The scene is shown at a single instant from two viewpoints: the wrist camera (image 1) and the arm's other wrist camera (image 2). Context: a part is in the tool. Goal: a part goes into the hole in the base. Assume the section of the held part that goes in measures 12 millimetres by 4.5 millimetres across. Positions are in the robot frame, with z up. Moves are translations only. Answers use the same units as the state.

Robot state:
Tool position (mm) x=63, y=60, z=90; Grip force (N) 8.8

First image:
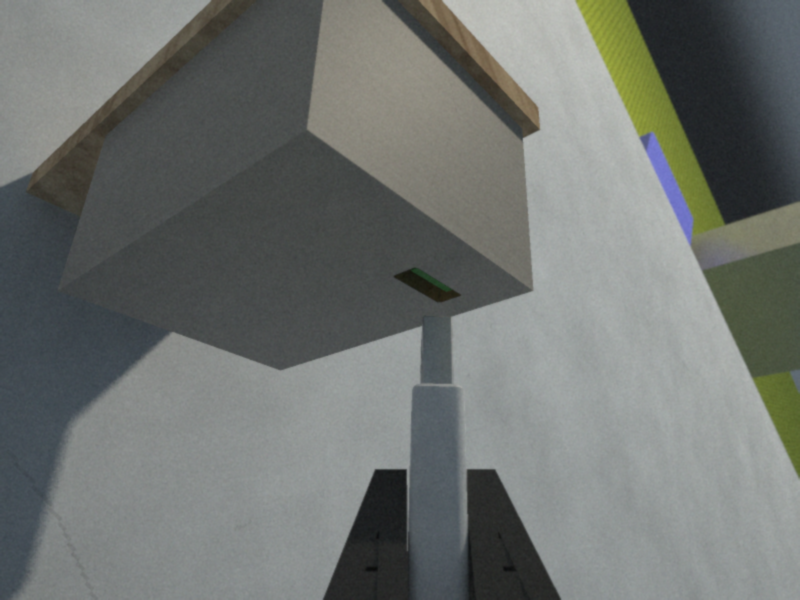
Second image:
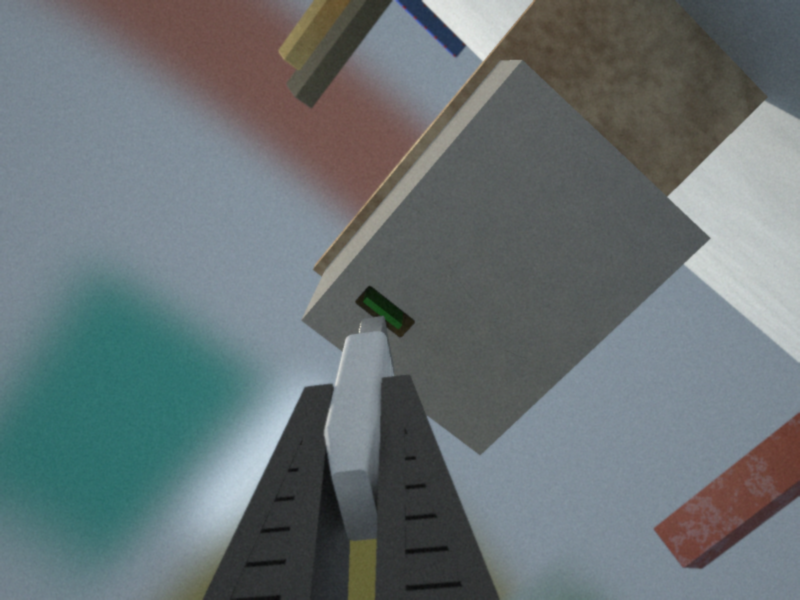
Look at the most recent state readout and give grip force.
8.8 N
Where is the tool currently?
x=63, y=60, z=90
